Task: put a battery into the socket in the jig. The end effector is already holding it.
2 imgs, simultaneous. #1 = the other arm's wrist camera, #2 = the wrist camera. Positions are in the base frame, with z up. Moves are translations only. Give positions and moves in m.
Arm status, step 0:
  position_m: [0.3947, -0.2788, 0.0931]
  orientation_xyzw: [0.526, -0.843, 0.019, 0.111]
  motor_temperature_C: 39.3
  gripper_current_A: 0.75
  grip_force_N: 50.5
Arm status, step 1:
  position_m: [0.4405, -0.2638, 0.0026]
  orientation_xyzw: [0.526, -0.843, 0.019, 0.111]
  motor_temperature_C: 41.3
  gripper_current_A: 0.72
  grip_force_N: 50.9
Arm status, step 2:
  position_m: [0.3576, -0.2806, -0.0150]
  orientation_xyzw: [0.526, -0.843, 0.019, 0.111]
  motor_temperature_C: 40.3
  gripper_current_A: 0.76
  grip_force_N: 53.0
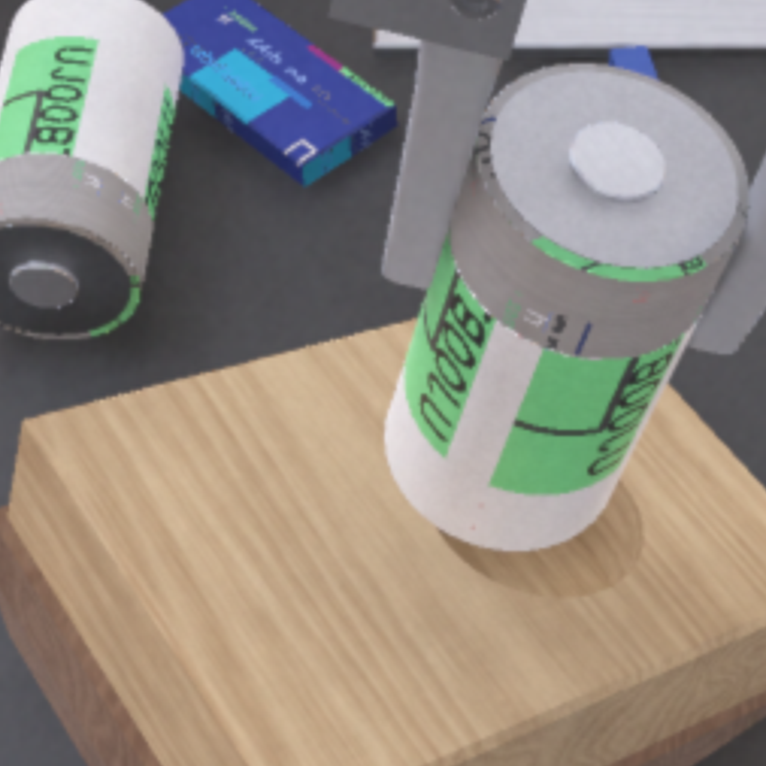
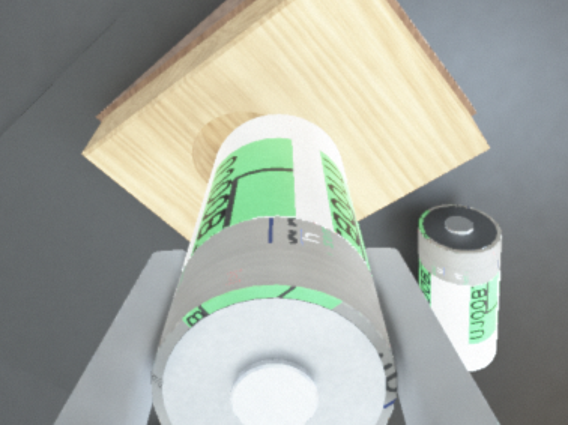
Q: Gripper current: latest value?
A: 0.76 A
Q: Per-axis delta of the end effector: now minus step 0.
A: [-0.0371, -0.0018, -0.1081]
